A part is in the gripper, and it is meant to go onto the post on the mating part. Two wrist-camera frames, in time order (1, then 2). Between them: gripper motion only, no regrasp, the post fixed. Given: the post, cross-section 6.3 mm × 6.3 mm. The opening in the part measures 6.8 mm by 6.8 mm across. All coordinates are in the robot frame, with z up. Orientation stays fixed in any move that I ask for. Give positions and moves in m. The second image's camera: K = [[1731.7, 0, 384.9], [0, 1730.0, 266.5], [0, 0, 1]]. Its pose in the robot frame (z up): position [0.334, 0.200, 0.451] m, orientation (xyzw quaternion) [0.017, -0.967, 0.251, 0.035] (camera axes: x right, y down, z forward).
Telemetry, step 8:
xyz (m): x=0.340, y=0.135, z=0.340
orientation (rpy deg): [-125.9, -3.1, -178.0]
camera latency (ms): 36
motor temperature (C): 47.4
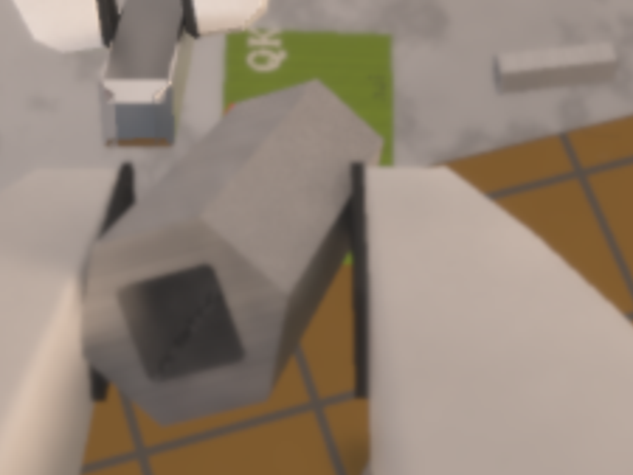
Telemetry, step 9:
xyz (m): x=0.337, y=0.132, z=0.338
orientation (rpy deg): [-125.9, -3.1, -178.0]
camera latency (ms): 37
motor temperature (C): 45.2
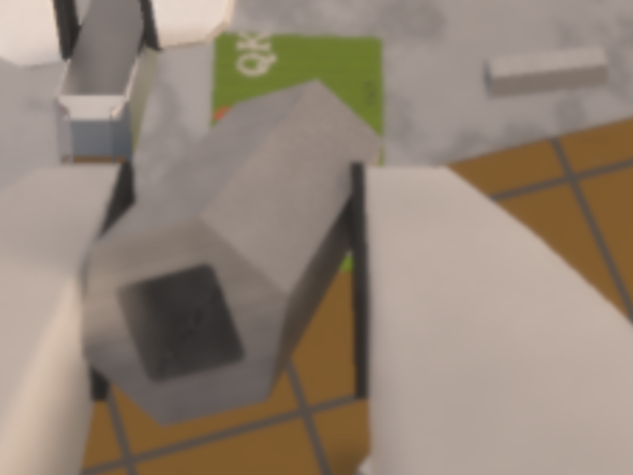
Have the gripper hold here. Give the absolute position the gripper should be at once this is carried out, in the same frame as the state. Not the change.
x=0.337, y=0.132, z=0.338
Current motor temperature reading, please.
45.2 C
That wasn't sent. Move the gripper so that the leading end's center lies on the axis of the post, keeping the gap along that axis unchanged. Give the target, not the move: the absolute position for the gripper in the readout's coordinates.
x=0.355, y=0.132, z=0.338
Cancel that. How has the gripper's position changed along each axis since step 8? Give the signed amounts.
x=-0.003, y=-0.003, z=-0.002
